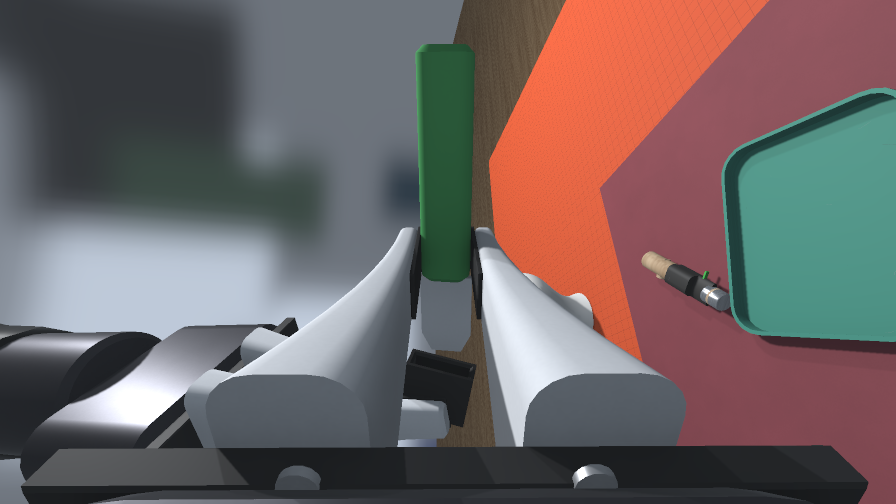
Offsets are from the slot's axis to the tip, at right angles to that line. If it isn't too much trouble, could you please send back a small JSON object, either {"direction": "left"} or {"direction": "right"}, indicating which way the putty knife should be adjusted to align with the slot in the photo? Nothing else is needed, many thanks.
{"direction": "left"}

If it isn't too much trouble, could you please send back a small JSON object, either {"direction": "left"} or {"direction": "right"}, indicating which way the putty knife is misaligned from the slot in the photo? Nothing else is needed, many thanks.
{"direction": "right"}

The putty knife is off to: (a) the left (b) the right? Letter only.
b

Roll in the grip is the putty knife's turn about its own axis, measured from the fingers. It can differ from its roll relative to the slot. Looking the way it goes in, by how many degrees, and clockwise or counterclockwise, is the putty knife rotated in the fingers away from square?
It's rotated 7° clockwise away from square.

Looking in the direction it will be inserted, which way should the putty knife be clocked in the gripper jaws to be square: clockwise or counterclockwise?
Counterclockwise

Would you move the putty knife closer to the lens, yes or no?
Yes

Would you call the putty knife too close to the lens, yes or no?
No

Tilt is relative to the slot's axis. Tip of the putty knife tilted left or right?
Right

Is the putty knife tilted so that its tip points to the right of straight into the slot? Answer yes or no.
yes

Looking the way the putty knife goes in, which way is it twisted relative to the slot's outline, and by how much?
Counterclockwise, 5°
